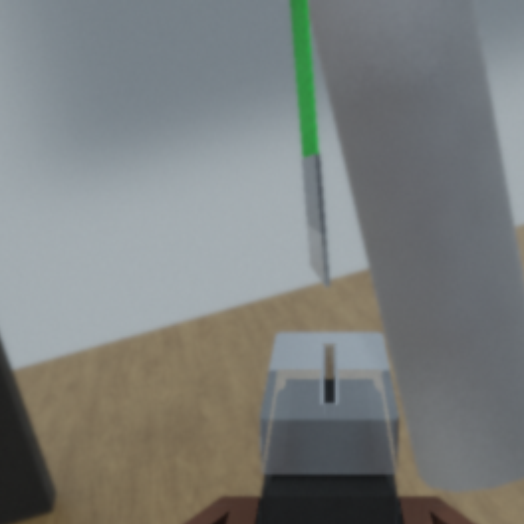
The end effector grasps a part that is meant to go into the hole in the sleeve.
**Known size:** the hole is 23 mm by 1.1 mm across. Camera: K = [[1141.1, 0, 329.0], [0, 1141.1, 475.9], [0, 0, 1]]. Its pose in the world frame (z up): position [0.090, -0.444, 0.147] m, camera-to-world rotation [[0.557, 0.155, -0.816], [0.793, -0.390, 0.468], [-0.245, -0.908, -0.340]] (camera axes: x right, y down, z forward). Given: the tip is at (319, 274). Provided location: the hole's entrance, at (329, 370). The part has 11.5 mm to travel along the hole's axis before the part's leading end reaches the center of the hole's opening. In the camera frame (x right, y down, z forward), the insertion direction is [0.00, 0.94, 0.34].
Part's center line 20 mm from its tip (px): (300, 31)
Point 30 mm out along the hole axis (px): (329, 50)
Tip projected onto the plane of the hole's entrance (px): (319, 401)
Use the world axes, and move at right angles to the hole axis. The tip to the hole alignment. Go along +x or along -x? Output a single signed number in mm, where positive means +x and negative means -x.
-9
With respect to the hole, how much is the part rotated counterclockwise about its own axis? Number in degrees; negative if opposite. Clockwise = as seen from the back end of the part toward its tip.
4
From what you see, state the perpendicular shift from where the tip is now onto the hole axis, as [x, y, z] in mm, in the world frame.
[-8.6, 7.1, -0.4]
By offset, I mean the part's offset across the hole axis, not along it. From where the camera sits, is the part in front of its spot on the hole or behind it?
in front
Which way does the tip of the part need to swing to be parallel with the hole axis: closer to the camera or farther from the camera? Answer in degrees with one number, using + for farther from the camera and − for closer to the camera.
5
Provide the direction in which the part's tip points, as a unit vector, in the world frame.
[-0.02, -0.19, -0.98]
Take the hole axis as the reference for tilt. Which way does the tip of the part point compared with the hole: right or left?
Right
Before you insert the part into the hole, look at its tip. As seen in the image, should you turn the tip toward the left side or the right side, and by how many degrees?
The left side, 4 degrees
